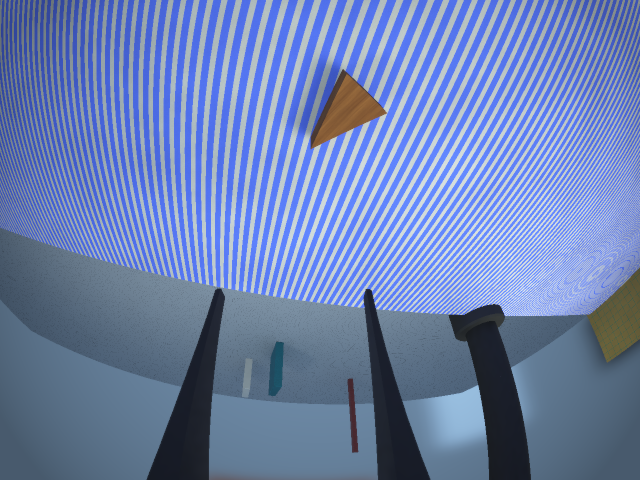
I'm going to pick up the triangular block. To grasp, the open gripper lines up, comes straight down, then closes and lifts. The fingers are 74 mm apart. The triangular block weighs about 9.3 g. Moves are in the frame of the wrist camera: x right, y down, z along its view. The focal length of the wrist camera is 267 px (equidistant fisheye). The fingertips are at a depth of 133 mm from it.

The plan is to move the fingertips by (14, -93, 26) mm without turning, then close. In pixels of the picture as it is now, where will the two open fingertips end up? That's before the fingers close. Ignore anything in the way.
(261, 136) and (376, 137)

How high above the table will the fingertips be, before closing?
6 mm

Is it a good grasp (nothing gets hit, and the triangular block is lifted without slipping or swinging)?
Yes

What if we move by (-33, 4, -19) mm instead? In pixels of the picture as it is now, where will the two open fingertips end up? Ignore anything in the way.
(152, 302) and (297, 309)

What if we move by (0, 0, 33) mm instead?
(241, 282) and (356, 282)

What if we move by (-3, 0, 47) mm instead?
(242, 279) and (349, 279)

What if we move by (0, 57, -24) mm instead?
(218, 408) and (367, 411)

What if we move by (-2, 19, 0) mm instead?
(221, 326) and (359, 328)

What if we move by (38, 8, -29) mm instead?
(289, 327) and (456, 317)

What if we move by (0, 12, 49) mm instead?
(247, 295) and (352, 295)

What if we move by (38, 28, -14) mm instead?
(292, 356) and (438, 347)
